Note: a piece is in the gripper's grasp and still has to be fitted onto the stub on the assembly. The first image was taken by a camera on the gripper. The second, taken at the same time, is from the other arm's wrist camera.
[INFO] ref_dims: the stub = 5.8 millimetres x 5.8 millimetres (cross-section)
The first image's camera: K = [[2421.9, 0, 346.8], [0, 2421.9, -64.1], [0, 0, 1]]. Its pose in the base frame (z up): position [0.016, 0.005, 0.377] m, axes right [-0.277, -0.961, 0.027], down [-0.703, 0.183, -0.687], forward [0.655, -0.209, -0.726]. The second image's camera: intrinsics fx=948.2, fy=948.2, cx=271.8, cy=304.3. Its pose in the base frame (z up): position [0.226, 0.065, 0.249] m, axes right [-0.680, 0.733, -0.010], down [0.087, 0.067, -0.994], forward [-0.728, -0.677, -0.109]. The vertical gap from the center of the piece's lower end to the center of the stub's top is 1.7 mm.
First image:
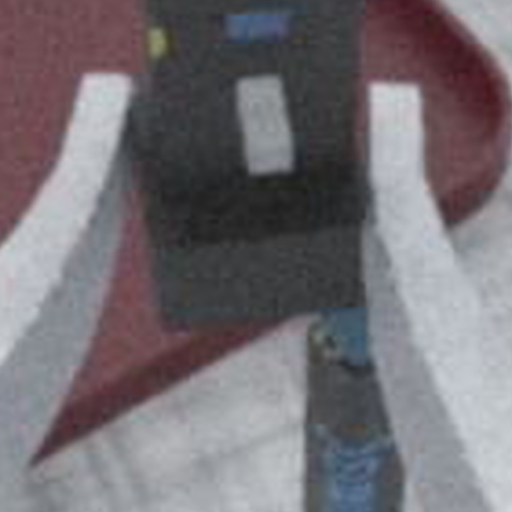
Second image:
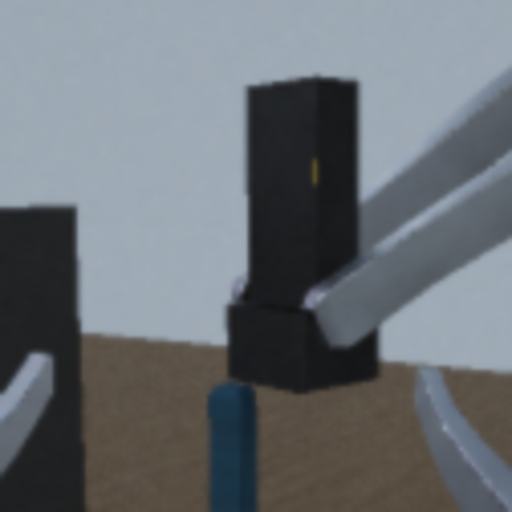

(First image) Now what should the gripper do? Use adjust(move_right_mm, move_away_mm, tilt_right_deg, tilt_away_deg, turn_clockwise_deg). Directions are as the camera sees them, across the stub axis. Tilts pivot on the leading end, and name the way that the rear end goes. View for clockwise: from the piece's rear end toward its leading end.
adjust(9.5, 6.5, 0, 0, -24)
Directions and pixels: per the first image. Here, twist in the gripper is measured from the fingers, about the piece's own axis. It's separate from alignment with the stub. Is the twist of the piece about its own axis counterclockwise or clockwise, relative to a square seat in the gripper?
counterclockwise
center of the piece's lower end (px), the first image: (249, 237)
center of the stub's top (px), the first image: (370, 187)
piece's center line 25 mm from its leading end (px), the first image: (249, 25)
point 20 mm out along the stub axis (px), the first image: (380, 23)
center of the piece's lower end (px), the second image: (303, 378)
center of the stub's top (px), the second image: (232, 385)
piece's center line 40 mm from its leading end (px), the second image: (301, 94)
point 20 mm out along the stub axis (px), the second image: (230, 250)
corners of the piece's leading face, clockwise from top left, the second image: (223, 378), (306, 365), (384, 379), (300, 395)
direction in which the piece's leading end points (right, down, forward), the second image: [0.01, 0.99, 0.11]
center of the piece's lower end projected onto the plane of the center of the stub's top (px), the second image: (303, 390)
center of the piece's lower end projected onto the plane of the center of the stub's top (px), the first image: (249, 251)
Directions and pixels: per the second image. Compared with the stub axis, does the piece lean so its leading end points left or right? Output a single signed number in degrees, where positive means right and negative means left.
0
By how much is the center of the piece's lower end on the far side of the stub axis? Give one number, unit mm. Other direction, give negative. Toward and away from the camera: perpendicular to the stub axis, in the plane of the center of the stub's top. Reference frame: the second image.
-4.9
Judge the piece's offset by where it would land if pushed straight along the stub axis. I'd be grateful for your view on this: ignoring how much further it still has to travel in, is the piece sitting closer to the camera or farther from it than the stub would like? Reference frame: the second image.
closer
